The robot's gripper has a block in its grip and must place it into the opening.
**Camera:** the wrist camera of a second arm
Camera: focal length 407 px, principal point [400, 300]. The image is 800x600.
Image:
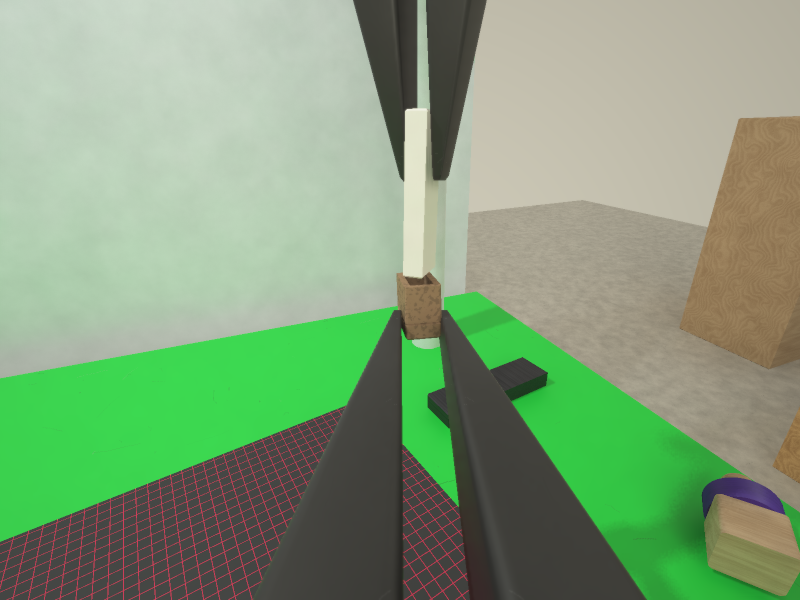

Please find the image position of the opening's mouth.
[417, 278]
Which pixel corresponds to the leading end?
[419, 272]
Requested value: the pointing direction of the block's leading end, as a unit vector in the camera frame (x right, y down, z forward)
[-0.01, 0.94, 0.33]
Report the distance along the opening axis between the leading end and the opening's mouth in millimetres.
3.4 mm
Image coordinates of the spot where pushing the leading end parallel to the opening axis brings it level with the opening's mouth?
[419, 279]
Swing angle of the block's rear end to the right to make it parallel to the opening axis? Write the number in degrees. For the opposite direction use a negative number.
-3
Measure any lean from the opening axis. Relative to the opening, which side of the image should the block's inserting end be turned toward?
Right
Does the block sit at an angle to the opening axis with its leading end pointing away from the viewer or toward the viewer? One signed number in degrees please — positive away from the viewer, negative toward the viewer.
2
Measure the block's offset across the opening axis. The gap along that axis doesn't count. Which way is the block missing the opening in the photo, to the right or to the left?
It's missing it to the right.
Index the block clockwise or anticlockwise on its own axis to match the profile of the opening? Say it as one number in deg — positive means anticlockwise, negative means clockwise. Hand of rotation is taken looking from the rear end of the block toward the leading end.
28
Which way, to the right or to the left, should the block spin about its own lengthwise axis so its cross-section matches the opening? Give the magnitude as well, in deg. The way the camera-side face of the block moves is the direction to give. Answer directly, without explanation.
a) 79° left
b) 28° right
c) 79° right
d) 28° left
b
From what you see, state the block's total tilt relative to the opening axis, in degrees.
3°
